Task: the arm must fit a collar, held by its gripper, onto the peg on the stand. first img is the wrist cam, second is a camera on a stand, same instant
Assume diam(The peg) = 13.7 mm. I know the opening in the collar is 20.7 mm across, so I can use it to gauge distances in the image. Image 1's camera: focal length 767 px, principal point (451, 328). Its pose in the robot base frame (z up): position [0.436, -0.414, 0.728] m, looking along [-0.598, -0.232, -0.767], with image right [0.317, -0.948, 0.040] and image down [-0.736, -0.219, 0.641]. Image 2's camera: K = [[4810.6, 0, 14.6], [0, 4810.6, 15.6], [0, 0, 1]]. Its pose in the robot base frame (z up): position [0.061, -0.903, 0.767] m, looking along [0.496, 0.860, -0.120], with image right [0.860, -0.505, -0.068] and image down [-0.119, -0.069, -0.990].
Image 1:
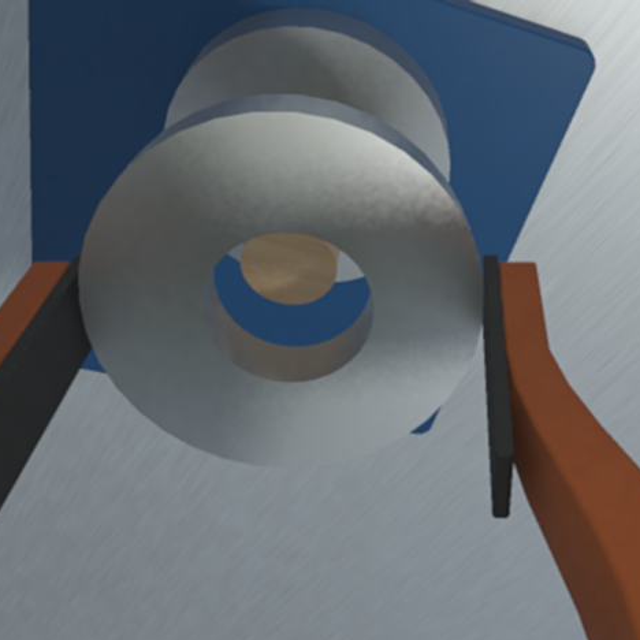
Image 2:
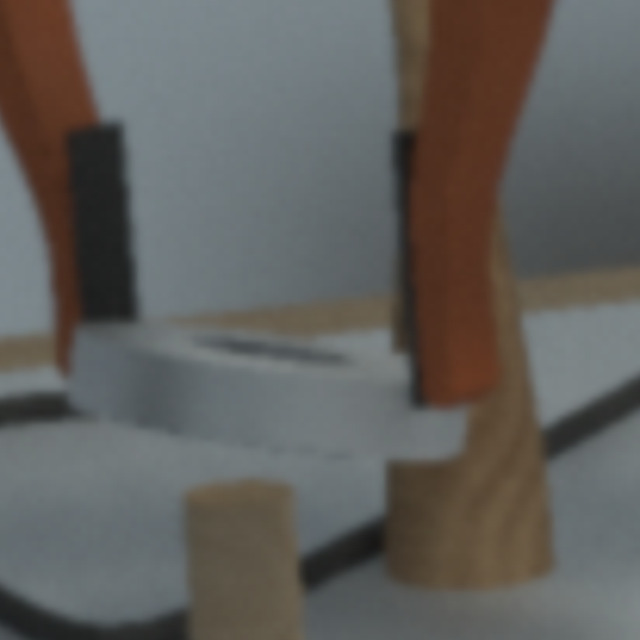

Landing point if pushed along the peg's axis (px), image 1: (300, 247)
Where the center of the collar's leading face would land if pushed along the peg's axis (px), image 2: (267, 488)

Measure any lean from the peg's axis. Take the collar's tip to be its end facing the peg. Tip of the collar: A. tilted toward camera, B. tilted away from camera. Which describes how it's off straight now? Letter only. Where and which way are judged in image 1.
B

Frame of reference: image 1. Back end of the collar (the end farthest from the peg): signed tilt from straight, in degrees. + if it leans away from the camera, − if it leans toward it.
-12°

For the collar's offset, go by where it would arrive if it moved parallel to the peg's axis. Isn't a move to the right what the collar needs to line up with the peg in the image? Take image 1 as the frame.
No

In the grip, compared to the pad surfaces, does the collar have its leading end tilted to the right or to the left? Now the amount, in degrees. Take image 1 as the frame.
Left, 7°
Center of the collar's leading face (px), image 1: (294, 279)
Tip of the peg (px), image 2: (237, 492)
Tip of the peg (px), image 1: (289, 267)
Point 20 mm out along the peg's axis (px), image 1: (269, 360)

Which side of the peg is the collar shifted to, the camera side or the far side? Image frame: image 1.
The camera side, 4 mm.
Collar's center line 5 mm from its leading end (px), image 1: (291, 296)
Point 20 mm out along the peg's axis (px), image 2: (227, 331)

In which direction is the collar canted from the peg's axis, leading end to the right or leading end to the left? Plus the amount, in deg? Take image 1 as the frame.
Left, 1°

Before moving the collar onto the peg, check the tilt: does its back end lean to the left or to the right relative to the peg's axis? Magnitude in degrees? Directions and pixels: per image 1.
Right, 1°
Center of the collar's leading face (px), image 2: (263, 426)
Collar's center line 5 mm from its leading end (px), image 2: (268, 385)

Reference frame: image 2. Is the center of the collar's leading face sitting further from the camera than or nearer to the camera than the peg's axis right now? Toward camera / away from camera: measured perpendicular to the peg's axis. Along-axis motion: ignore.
Further
